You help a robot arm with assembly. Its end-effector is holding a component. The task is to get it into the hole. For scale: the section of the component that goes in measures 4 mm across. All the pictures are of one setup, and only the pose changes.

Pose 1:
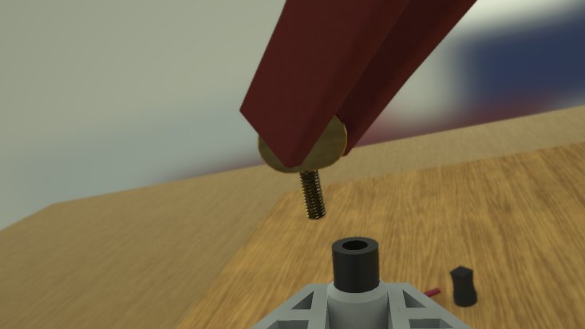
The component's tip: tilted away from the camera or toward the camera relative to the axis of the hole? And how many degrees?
Away, 2.7°
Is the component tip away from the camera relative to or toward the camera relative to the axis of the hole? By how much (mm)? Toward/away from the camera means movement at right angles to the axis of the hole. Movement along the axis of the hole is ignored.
Away, 5 mm
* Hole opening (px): [355, 245]

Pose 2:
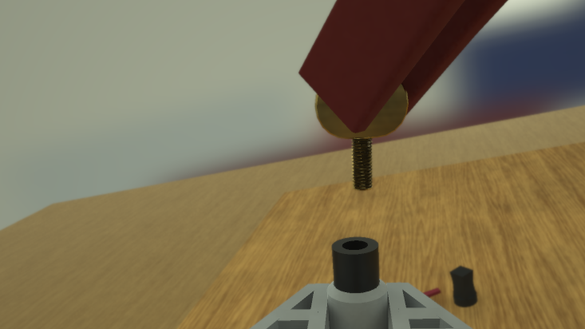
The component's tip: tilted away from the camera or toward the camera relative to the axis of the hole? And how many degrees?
Away, 2.5°
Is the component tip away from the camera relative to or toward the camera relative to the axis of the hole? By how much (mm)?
Away, 3 mm
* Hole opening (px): [355, 245]

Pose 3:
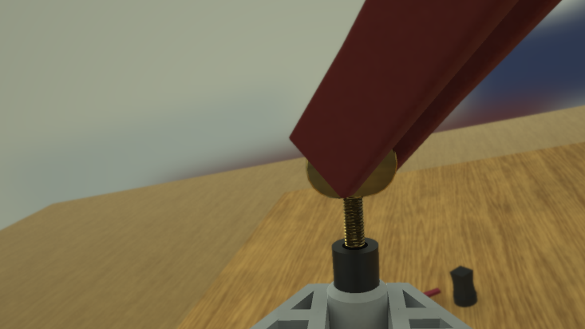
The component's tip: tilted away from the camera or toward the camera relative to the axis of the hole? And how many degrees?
0.0°
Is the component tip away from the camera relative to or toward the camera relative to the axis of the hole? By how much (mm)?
0 mm
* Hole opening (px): [355, 245]

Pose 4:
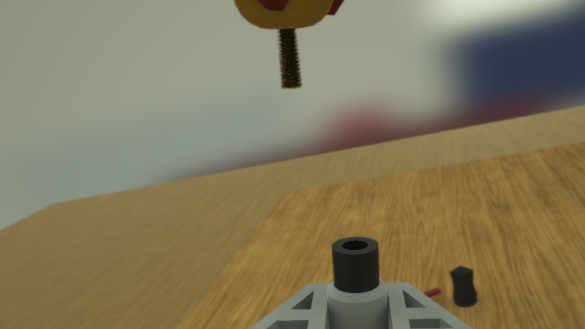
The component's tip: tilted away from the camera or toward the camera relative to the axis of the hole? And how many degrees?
Away, 4.9°
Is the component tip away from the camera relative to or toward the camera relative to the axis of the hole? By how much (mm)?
Away, 3 mm
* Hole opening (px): [355, 245]

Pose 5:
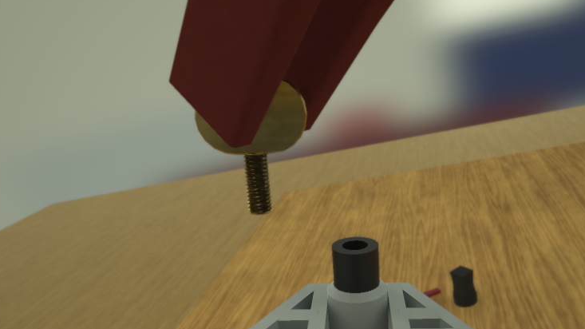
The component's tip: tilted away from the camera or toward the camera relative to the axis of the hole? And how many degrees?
Away, 1.4°
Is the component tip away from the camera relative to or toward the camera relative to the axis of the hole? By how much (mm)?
Toward, 10 mm
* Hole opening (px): [355, 245]

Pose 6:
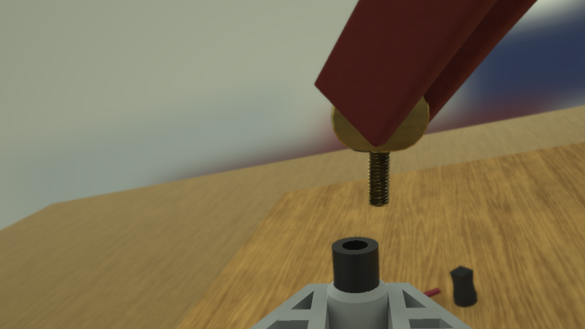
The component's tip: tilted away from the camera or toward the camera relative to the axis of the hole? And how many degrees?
Away, 1.6°
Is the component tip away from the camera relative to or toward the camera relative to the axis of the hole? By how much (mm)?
Toward, 3 mm
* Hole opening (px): [355, 245]

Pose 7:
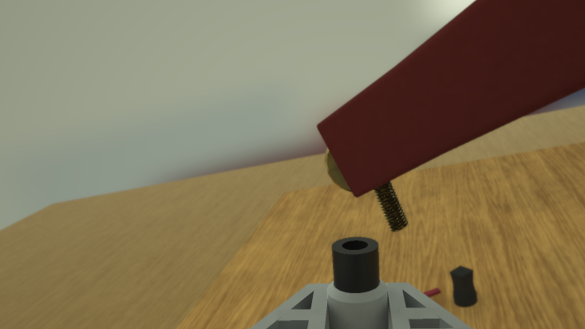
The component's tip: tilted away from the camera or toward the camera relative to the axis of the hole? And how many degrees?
Toward, 1.1°
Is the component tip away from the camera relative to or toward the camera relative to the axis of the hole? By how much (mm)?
Away, 2 mm
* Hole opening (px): [355, 245]

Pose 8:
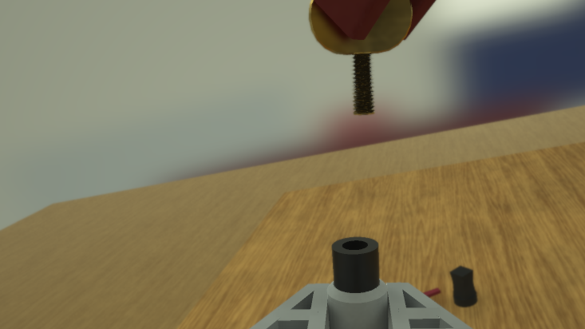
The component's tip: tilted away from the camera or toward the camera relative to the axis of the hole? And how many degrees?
0.0°
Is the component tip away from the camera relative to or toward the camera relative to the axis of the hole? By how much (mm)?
Toward, 2 mm
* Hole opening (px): [355, 245]
